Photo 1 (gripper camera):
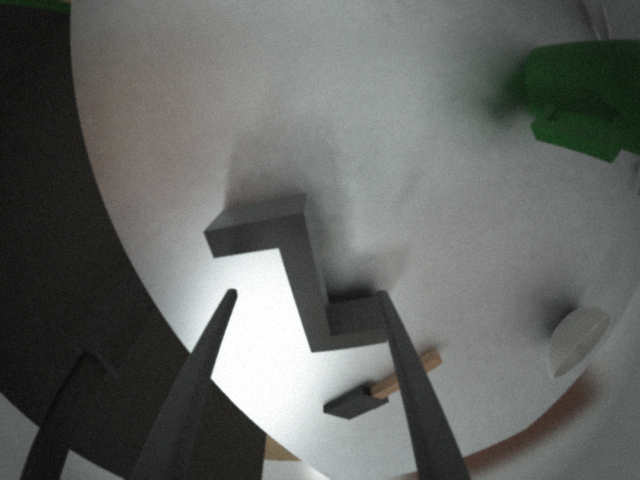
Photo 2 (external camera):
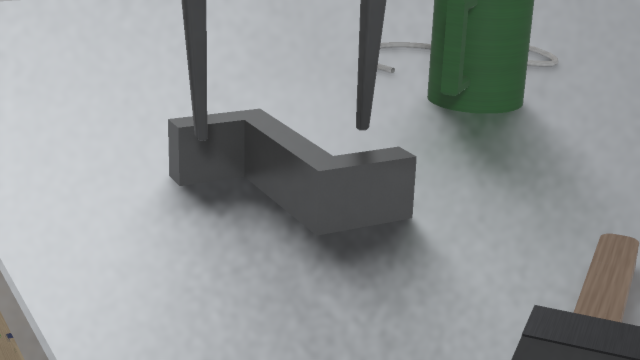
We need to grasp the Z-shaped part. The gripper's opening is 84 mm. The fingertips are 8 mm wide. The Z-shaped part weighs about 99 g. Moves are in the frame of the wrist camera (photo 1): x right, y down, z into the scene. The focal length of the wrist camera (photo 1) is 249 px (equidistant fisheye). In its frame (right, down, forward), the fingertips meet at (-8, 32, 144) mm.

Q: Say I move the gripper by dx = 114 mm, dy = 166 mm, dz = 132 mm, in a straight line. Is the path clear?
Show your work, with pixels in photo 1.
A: Path of the gripper's tip: (306, 294) to (400, 390)
Height above the table: 35 mm to -5 mm
After 145 mm, a finger hits the paintbrush at (421, 367).
Answer: No.

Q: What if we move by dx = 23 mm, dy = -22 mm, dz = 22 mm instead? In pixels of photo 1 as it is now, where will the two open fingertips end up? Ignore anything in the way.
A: (279, 255) and (401, 255)

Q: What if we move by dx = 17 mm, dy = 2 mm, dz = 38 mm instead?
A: (275, 286) and (386, 286)
